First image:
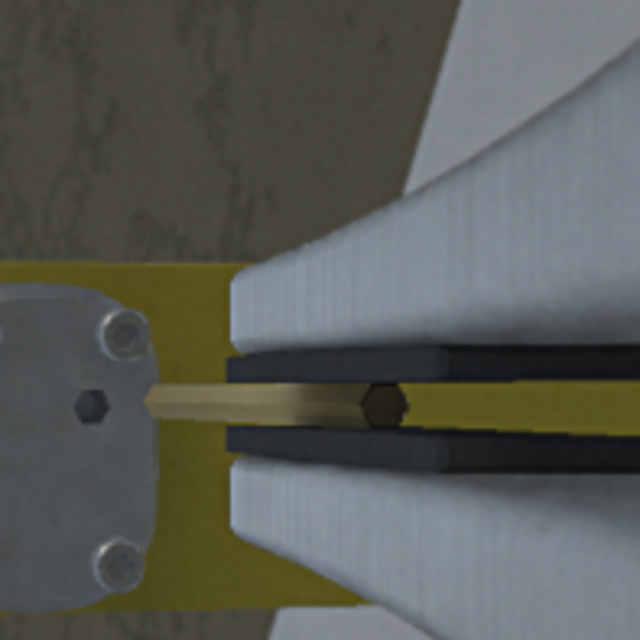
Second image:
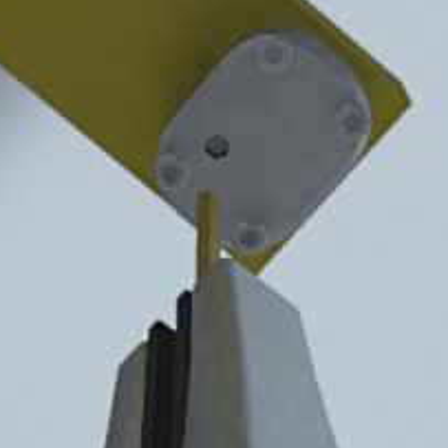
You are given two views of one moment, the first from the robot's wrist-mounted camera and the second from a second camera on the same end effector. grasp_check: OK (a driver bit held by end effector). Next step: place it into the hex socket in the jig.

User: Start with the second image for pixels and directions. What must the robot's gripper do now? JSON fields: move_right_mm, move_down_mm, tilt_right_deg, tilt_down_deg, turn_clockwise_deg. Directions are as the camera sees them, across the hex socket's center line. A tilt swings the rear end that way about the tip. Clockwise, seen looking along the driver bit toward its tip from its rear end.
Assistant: {"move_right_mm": 0.2, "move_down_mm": -3.2, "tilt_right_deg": -4, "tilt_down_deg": -9, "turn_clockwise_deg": 0}
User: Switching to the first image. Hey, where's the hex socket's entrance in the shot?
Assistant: (91, 407)
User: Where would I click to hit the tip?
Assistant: (161, 401)
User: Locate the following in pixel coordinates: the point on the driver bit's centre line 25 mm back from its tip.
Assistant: (234, 403)
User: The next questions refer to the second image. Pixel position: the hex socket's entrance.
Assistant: (217, 146)
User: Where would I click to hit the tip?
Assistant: (207, 200)
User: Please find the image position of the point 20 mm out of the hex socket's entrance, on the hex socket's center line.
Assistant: (210, 173)
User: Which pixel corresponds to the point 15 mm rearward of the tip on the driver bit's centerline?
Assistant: (208, 241)
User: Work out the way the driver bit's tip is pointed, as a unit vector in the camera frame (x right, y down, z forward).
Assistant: [0.02, -0.45, 0.89]
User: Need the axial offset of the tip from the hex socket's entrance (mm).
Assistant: 23.7
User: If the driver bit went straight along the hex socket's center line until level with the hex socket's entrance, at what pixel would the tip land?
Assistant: (215, 165)
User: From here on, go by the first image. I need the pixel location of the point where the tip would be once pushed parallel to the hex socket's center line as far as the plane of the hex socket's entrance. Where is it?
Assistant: (76, 383)
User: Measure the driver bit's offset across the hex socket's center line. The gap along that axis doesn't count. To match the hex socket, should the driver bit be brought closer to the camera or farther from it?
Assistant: Farther
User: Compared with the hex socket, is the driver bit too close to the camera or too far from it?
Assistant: Too close
